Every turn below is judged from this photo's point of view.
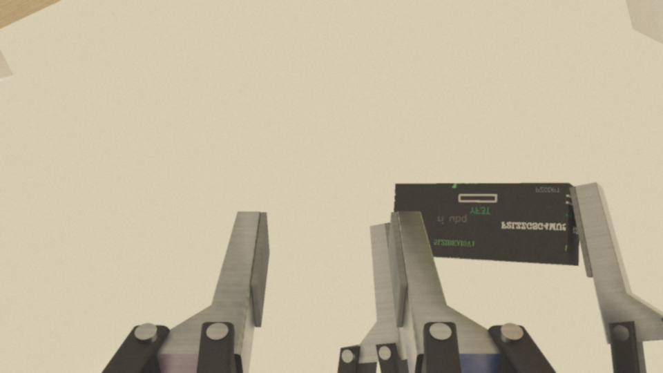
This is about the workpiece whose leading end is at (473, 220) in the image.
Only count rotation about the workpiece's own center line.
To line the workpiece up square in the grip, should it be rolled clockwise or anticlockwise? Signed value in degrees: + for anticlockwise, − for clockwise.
11.7
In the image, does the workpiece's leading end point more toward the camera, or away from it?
Toward
